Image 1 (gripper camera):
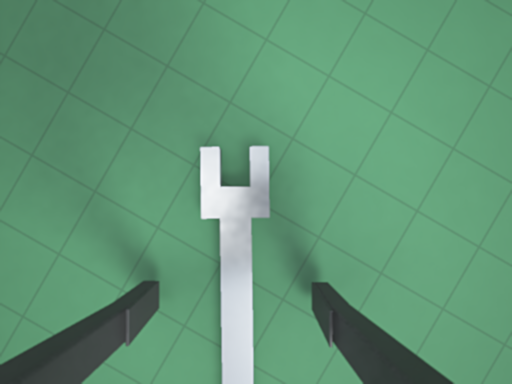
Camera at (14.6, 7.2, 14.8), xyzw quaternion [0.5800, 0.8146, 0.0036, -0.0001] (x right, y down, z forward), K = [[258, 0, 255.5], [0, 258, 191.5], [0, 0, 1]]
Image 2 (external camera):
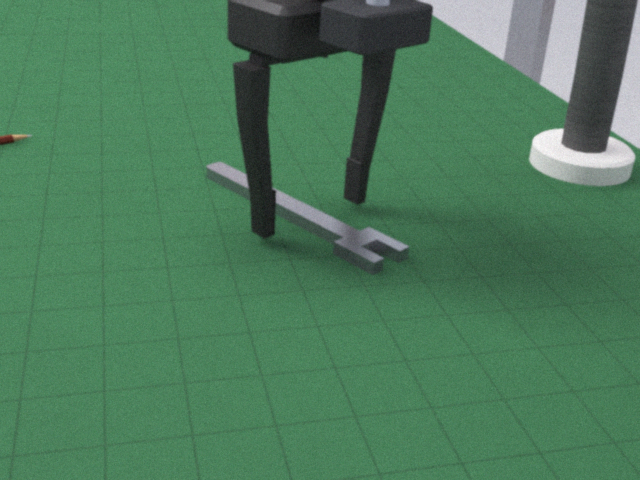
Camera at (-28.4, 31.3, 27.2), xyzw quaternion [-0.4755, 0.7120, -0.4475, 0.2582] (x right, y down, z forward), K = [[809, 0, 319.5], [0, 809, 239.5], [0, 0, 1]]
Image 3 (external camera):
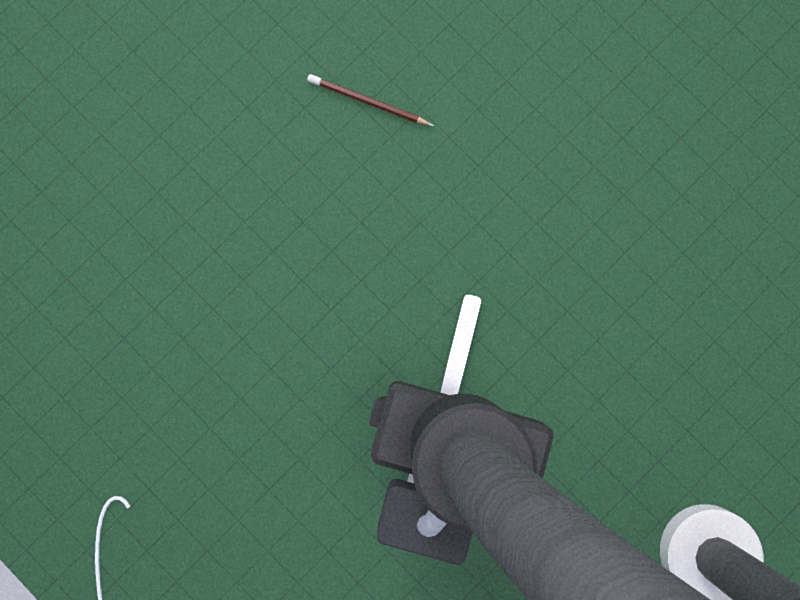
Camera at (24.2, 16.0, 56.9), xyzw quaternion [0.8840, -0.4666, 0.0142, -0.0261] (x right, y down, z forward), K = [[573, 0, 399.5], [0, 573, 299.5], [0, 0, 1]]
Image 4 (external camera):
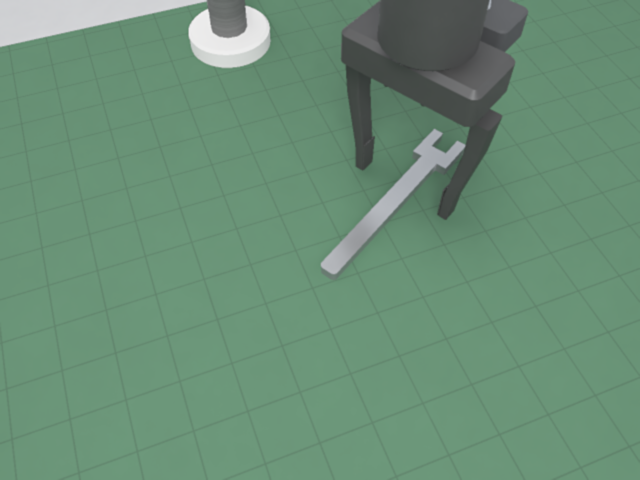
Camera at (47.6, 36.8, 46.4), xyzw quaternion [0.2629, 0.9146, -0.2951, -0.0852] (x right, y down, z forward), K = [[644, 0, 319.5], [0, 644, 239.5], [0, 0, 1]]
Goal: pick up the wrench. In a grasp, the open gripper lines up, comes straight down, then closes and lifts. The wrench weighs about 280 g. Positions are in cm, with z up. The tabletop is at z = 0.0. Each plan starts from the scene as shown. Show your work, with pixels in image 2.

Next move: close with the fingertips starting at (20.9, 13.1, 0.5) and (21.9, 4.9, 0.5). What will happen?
Open fingertips: (243, 225) and (339, 204)
Their height above the table: 0.5 cm
Way in: clear.
The fingers overlap it by 0.5 cm from their tips.
Width at the pads: 1.9 cm
Once gripped, the pads press on it head-on.
Weight: about 280 g
Center of mass: (301, 214), 0.3 cm horizontally from the middle of where it's gripped
The pads can hold that.
Answer: It's held firmly, and lifts cleanly.

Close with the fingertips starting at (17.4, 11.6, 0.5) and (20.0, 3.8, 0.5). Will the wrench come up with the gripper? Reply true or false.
Open fingertips: (280, 243) and (363, 212)
Their height above the table: 0.5 cm
Way in: clear.
The fingers overlap it by 0.4 cm from their tips.
Width at the pads: 1.6 cm
Once gripped, the pads press on it head-on.
Weight: about 280 g
Center of mass: (301, 214), 2.6 cm horizontally from the middle of where it's gripped
The pads can hold that.
Answer: true

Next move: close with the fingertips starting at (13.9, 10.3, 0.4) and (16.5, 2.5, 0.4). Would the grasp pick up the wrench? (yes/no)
Open fingertips: (318, 265) and (401, 231)
Their height above the table: 0.4 cm
Way in: clear.
The fingers overlap it by 0.6 cm from their tips.
Width at the pads: 3.6 cm
Once gripped, the pads press on it head-on.
Weight: about 280 g
Center of mass: (301, 214), 6.4 cm horizontally from the middle of where it's gripped
The pads can hold that.
Answer: yes
